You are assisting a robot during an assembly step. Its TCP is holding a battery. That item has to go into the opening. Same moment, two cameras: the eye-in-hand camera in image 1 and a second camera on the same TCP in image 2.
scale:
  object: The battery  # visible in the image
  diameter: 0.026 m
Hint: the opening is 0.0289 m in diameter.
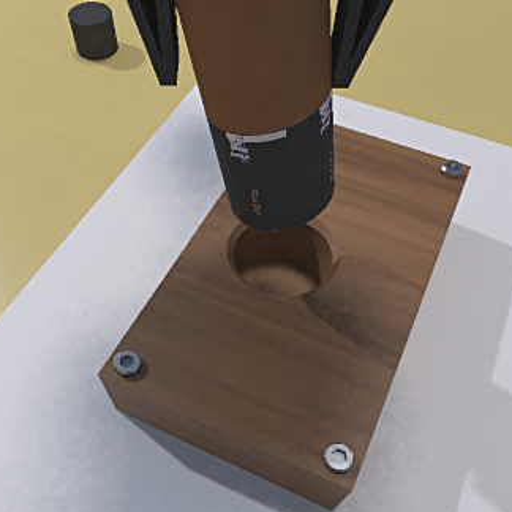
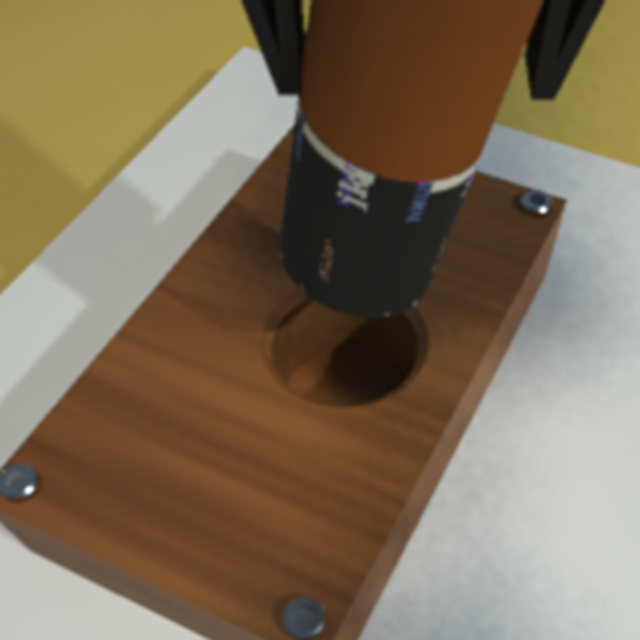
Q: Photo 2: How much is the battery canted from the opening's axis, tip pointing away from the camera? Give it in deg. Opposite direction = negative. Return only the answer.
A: 1
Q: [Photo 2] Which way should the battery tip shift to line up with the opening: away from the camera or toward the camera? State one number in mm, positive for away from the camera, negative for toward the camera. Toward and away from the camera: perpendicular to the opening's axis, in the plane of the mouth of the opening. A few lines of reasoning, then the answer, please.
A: Photo 2: tip at x=356, y=258, opening at x=344, y=339
Photo 1: tip at x=281, y=192, opening at x=283, y=250
Let g be the gap along the axis, d the offset away from photo 2's camera, and s the offset to the right in photo 2
s ≈ 2.7 mm
In photo 2 it looks 13.0 mm out along the axis: 0.66 g + 0.75 d - 0.01 s = 13.0
In photo 1 it looks 13.6 mm out along the axis: 0.67 g - 0.72 d - 0.16 s = 13.6
Solving: g = 20.4 mm, d = -0.5 mm
Final answer: 0.5
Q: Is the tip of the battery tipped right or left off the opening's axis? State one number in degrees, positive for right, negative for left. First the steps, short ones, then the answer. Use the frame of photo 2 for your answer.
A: Tip at x=356, y=258
30 mm back along its center line: x=402, y=82
If it were straight, that would be at x=351, y=74
The difference has a component of 50.3 px right
At about 7.71 px/mm, that's 50.3 / 7.71 = 6.5 mm
Its rear end leans asin(6.5 / 30) = 13° that way, so its tip points left
Final answer: -13
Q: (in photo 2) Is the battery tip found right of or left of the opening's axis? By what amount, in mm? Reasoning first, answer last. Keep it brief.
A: Tip at x=356, y=258, opening at x=344, y=339
Gap along the axis ≈ 20.2 mm
Pushed straight in, it lands at x=359, y=341
Its miss has a component of 14.1 px right
Scale that way ≈ 5.17 px/mm
Offset = 14.1 / 5.17 = 2.7 mm
Final answer: Right, 2.7 mm
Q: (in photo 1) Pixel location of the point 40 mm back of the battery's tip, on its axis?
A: x=254, y=11
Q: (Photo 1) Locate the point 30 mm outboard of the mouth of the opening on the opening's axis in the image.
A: x=297, y=160
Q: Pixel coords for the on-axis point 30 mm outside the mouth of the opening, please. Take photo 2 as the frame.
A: x=337, y=206
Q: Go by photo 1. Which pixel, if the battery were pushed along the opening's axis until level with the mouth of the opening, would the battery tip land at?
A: x=273, y=249
